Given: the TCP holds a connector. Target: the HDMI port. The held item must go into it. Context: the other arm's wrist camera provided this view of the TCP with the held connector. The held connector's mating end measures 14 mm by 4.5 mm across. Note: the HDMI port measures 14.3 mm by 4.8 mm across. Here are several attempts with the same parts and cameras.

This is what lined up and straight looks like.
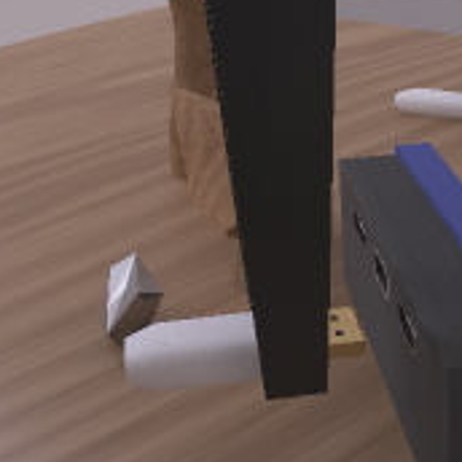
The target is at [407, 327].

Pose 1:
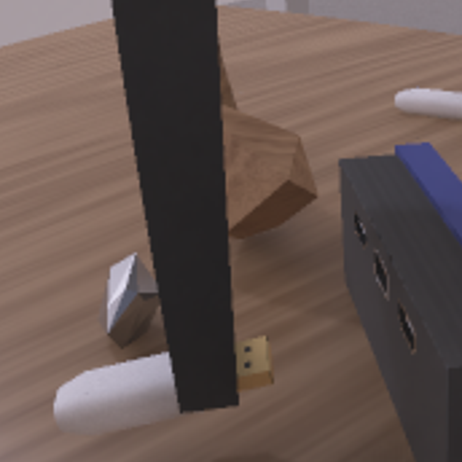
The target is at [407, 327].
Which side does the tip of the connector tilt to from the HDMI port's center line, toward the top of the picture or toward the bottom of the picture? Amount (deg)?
up, 6.0°

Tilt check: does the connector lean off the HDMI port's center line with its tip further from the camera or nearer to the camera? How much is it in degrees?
nearer, 7.6°

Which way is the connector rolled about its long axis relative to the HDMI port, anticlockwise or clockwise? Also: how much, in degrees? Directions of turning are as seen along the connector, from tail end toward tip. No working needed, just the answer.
anticlockwise, 0.4°
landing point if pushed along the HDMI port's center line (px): [400, 346]

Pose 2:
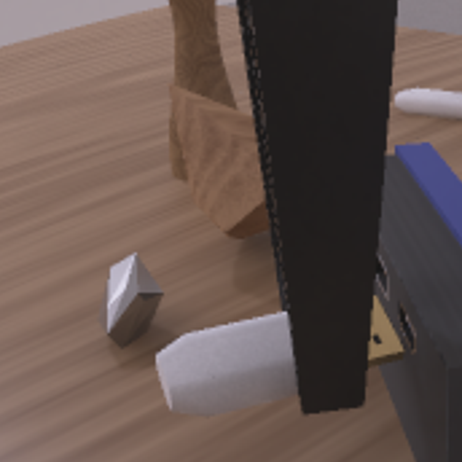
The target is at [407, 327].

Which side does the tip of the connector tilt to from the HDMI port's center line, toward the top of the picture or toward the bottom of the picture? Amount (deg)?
up, 6.1°

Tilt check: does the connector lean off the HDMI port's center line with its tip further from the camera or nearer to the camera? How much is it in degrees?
further, 10.8°

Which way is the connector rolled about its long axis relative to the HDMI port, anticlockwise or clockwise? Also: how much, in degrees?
clockwise, 24.1°
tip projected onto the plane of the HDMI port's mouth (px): [407, 327]

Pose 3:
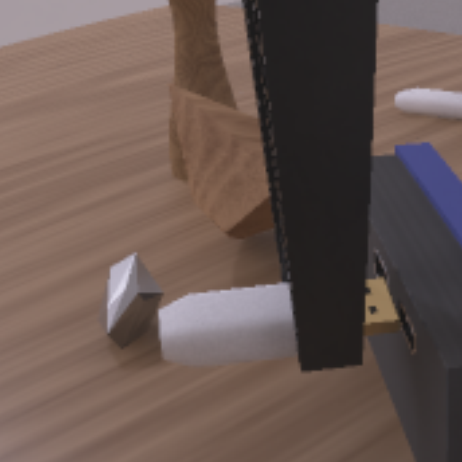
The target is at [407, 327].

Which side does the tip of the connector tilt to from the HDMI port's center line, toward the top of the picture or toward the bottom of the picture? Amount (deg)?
0.0°

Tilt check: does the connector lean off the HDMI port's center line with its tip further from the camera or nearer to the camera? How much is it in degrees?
0.0°

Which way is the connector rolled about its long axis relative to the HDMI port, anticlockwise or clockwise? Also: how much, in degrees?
clockwise, 9.2°
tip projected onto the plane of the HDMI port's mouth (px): [404, 306]

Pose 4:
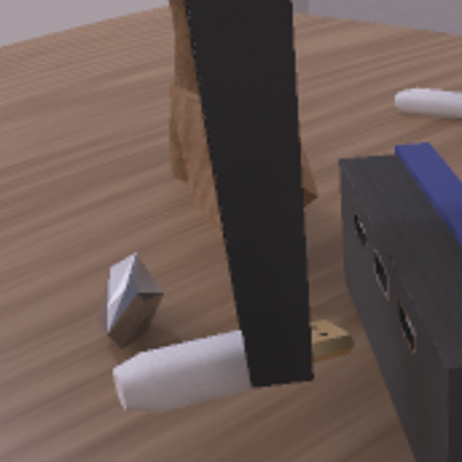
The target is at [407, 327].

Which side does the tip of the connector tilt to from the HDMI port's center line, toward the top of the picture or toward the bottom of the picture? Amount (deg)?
up, 6.1°

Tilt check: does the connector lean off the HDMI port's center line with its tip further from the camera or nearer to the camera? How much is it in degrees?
further, 11.6°

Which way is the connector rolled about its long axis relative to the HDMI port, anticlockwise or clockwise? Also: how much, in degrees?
anticlockwise, 13.5°
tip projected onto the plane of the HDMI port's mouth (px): [402, 330]

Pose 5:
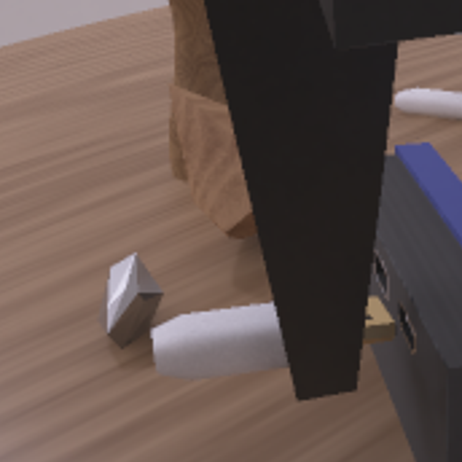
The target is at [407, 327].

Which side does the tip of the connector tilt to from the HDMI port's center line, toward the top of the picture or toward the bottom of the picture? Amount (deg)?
up, 1.1°

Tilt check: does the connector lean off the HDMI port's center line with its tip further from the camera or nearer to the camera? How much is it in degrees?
further, 1.8°

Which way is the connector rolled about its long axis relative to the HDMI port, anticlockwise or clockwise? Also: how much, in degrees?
anticlockwise, 5.6°
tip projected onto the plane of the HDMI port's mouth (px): [406, 317]

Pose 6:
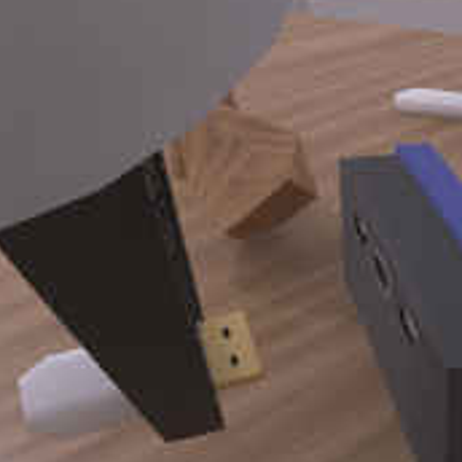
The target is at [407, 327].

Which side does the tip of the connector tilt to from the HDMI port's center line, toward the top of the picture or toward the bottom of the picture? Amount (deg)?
up, 7.8°

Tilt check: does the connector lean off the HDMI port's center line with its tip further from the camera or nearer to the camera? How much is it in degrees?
further, 1.5°

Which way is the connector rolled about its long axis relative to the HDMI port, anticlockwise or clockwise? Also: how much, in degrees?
clockwise, 29.5°
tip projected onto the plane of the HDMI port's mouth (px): [408, 328]

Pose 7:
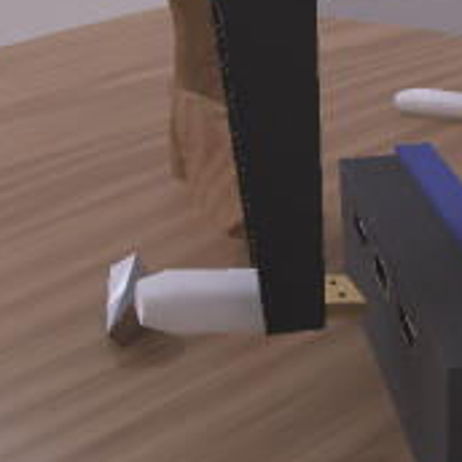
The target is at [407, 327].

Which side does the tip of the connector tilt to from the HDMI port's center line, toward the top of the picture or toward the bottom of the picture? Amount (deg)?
down, 5.1°

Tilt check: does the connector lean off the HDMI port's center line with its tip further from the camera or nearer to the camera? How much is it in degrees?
further, 11.9°

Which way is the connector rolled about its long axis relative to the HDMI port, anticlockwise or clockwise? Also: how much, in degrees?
anticlockwise, 1.4°
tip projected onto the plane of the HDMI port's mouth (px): [390, 294]
